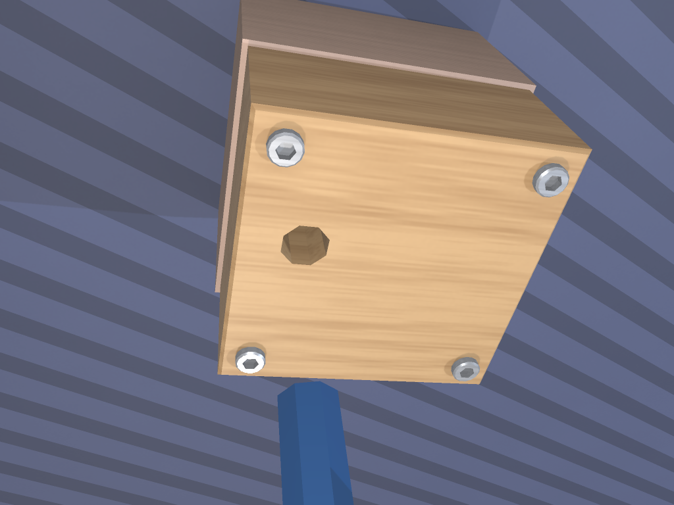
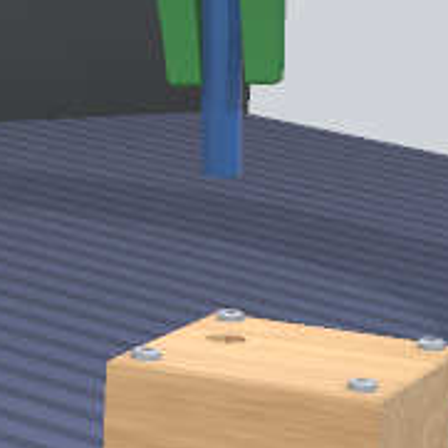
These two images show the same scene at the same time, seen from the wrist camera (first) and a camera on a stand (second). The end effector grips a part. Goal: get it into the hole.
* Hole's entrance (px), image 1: (305,245)
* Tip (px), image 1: (307,400)
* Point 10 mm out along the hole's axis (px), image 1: (311,284)
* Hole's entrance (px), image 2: (226,338)
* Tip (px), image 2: (221,172)
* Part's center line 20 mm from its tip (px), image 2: (222,68)
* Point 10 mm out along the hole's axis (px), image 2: (228,287)
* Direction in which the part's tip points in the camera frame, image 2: [-0.07, 0.92, 0.38]
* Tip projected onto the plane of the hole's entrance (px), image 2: (212,336)
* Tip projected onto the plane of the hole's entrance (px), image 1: (288,245)

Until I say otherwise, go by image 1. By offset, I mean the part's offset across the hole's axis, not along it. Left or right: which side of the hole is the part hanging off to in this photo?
left

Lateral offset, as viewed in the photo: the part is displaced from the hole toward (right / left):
Left

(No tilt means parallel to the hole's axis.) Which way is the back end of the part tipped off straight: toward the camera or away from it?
The back end is tipped away from the camera.

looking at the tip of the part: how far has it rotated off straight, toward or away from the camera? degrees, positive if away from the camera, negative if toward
-5.4°

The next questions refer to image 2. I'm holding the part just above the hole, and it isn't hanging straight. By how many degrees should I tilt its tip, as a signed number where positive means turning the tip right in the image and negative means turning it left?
-2.0°

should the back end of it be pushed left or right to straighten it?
right
